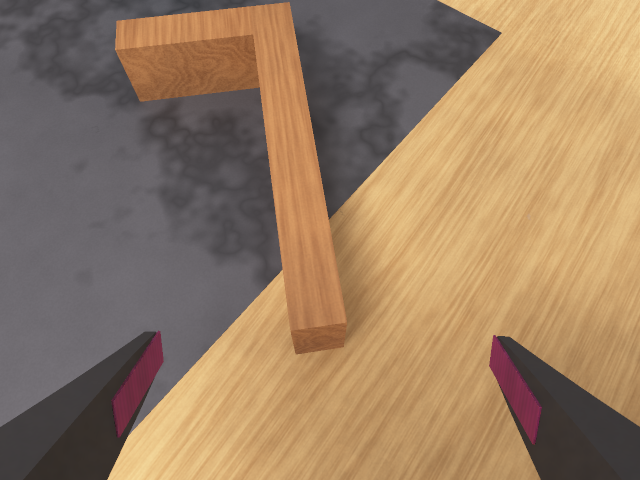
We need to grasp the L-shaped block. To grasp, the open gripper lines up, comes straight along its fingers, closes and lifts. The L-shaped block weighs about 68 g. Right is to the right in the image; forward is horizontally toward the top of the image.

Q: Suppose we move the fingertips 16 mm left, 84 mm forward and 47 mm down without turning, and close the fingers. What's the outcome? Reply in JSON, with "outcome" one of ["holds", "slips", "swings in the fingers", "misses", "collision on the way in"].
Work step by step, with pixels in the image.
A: Open fingertips: (185, 174) and (384, 176)
Their height above the table: 9 mm
Way in: clear.
The fingers overlap it by 35 mm from their tips.
Width at the pads: 20 mm
Once gripped, the pads press on it head-on.
Weight: about 68 g
Center of mass: (261, 128)
The pads can hold that.
Answer: {"outcome": "holds"}

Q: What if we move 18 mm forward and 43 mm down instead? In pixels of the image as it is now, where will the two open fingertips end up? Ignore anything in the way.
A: (206, 325) and (444, 328)

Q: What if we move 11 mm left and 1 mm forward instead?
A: (119, 343) and (446, 347)

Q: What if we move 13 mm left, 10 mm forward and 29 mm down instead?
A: (153, 339) and (416, 342)

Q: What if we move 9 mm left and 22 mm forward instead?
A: (139, 264) and (442, 268)

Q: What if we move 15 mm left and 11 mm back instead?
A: (93, 390) and (434, 395)

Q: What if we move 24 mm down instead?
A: (186, 366) and (466, 370)

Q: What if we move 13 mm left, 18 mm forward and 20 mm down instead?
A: (146, 305) and (417, 308)
